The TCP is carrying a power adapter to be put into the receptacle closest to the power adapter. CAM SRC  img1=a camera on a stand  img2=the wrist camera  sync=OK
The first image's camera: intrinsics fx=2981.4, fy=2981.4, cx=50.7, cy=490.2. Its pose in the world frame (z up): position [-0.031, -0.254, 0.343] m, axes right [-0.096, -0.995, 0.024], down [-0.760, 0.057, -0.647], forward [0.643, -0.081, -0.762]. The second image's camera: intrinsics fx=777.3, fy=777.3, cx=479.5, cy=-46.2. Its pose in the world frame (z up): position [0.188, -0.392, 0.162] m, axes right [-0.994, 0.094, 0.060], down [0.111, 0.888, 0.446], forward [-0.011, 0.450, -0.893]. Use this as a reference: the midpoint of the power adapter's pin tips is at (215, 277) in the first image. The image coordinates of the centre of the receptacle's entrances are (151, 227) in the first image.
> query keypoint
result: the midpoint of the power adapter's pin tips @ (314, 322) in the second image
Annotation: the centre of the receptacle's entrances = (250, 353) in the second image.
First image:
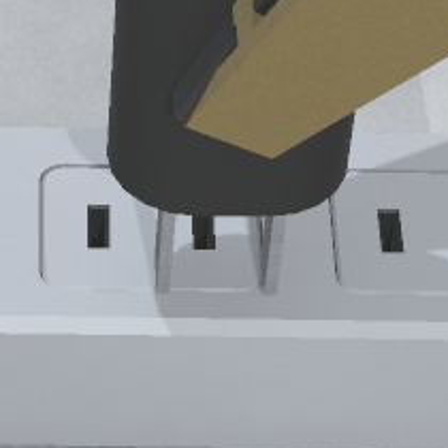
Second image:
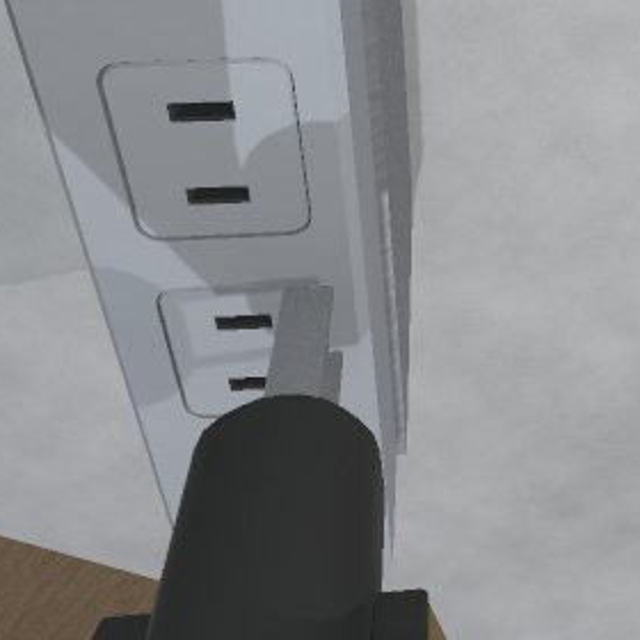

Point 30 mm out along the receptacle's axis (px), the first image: (164, 38)
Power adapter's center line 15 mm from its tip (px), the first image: (224, 186)
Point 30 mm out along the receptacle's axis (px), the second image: (191, 613)
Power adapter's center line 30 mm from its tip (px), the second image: (278, 584)
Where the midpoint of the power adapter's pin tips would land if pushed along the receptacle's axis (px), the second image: (315, 313)
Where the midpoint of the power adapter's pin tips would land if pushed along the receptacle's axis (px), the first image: (214, 285)
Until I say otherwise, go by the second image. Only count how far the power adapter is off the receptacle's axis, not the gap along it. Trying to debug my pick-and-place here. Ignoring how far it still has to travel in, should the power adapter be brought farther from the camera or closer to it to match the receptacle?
Farther
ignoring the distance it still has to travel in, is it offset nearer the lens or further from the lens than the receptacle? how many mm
nearer the lens, 9 mm
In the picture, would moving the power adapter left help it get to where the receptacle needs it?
Yes
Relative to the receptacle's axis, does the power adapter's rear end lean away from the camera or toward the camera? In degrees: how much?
0°
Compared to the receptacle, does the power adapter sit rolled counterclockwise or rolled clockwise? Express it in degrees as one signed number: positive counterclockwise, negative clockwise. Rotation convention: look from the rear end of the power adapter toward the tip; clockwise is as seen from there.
1
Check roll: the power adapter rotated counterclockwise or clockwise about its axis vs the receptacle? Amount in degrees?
Counterclockwise, 1°
